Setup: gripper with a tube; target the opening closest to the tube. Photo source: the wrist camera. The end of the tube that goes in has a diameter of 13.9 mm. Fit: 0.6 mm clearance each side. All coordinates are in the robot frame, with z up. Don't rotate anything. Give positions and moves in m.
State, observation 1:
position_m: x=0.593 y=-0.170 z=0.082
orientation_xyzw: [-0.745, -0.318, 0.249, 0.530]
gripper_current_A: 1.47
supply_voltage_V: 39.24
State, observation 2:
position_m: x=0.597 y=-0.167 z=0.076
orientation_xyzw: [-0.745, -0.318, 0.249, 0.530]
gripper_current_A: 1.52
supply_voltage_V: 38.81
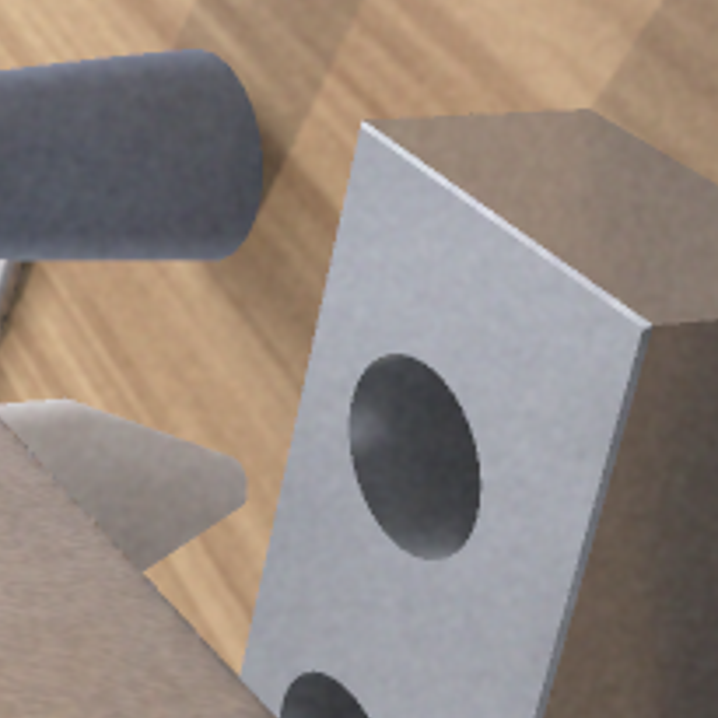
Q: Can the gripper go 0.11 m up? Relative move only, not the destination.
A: x=0.000 y=0.000 z=0.110
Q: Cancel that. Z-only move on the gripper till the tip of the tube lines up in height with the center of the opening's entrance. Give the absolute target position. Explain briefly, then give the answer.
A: Now at x=0.597 y=-0.167 z=0.076
Move by x=0.000 y=0.000 z=-0.016
x: 0.597 + 0.000 = 0.597
y: -0.167 + 0.000 = -0.167
z: 0.076 - 0.016 = 0.060
Answer: x=0.597 y=-0.167 z=0.060
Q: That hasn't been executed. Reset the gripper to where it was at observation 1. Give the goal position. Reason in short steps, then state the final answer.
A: Now at x=0.597 y=-0.167 z=0.076
Move by x=-0.004 y=-0.003 z=0.006
x: 0.597 - 0.004 = 0.593
y: -0.167 - 0.003 = -0.170
z: 0.076 + 0.006 = 0.082
Answer: x=0.593 y=-0.170 z=0.082
